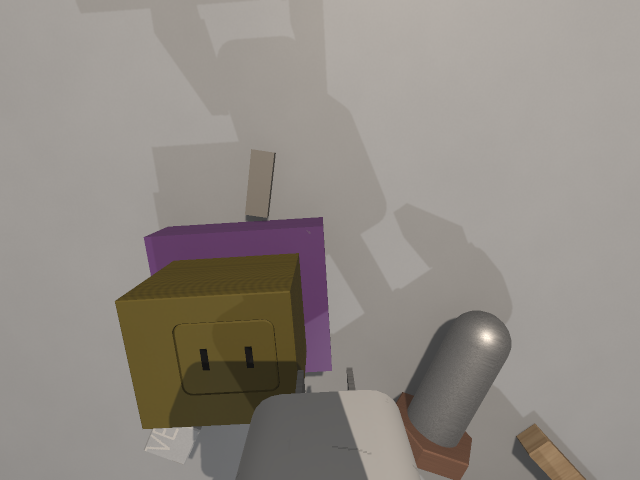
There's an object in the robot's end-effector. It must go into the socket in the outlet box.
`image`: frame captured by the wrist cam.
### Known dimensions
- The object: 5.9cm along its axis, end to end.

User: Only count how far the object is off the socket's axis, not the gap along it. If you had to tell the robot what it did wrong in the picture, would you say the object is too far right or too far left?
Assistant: I'd say it's too far right.

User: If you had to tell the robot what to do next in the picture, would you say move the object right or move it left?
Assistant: I'd say move it left.

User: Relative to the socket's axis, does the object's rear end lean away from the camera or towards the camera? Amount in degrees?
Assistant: 0 degrees

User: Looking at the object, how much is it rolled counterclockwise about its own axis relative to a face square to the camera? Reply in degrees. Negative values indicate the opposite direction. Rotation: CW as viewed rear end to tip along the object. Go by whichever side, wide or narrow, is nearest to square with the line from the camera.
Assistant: 2

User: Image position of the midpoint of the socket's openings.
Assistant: (226, 358)

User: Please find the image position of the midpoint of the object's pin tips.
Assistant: (325, 378)

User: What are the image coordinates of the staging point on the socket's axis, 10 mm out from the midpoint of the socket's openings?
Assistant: (216, 380)

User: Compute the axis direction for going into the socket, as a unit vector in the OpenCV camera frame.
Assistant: [0.00, -0.23, 0.97]

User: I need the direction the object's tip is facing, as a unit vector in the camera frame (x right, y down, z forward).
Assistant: [0.00, -0.23, 0.97]

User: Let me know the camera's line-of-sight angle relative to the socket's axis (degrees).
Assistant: 35 degrees

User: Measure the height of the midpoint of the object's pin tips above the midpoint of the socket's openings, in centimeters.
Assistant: 0.69 cm

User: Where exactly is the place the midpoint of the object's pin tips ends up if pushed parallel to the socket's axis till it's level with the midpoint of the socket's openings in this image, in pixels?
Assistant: (325, 363)
